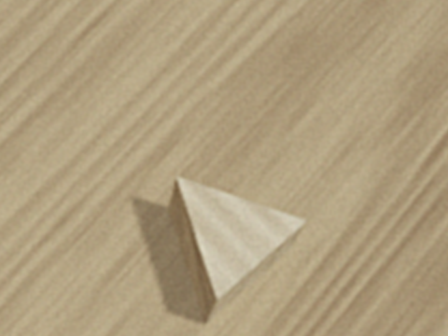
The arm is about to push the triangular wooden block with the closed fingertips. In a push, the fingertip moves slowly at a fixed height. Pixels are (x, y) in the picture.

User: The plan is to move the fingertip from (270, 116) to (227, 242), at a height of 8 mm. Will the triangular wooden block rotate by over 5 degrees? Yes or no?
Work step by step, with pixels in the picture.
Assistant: In the picture, it goes mostly down.
The center of mass is at (227, 246). Projected to the push's height, it's at (224, 250).
The push's line passes through the center of mass.
Pushing down, through the center of mass, slides it with almost no turn.
Answer: No
